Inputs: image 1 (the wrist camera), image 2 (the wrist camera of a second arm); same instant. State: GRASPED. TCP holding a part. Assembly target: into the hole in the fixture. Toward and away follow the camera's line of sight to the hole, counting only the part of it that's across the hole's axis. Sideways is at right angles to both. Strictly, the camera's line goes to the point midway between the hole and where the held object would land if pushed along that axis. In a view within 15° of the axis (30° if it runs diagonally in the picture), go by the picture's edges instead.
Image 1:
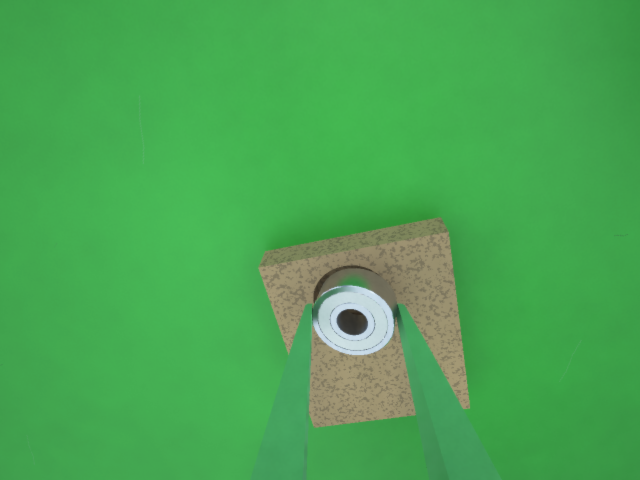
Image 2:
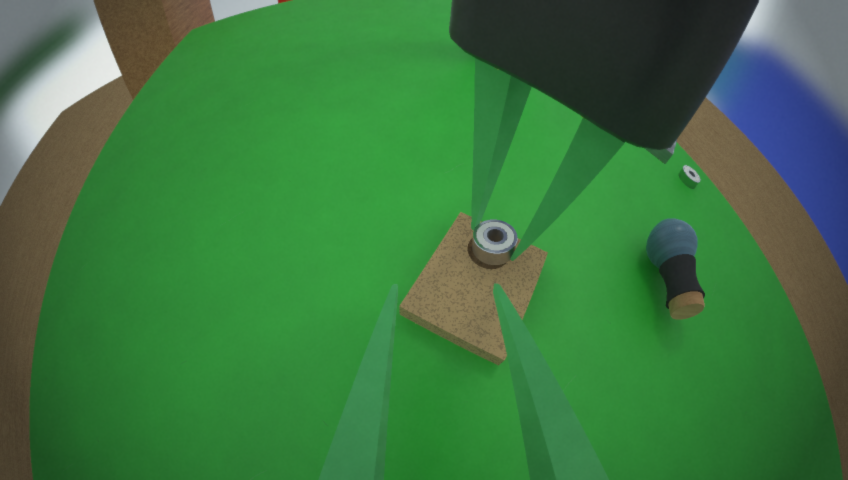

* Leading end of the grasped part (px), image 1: [357, 302]
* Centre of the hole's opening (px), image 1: [351, 299]
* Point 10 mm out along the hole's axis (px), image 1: [351, 314]
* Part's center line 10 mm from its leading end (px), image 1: [353, 318]
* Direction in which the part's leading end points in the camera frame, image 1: [0.22, -0.43, 0.88]
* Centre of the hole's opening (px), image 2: [488, 250]
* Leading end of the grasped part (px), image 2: [493, 247]
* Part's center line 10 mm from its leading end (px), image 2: [495, 237]
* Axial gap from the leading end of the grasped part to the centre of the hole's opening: 4.2 mm
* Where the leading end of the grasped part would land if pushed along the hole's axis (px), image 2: [492, 251]
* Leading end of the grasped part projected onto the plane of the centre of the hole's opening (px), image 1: [357, 296]
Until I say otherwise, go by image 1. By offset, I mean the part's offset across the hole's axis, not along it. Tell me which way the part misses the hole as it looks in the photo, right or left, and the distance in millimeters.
Right, 2.2 millimeters
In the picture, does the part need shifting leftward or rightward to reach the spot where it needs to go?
It needs shifting leftward.
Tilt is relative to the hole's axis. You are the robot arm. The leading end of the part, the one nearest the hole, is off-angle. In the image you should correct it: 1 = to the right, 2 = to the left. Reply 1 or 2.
2
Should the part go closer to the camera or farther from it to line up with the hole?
Farther
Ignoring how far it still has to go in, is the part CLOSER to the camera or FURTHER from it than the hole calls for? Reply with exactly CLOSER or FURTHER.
CLOSER
